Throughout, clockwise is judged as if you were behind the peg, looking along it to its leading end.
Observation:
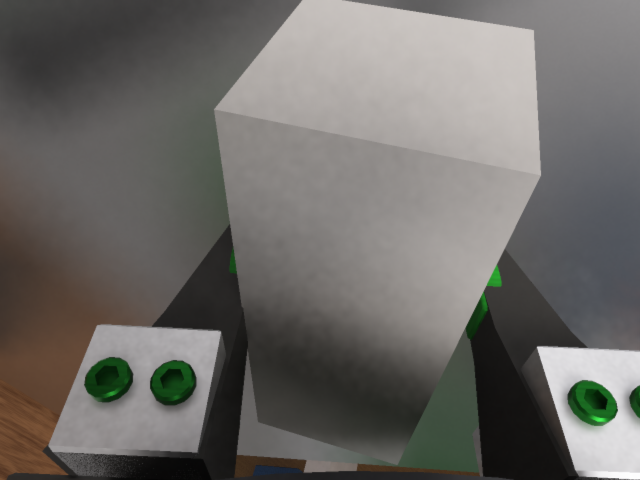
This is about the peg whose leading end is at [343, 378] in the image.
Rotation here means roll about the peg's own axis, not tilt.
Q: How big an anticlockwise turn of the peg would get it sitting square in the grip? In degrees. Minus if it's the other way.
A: +14
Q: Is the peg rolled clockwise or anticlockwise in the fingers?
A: clockwise
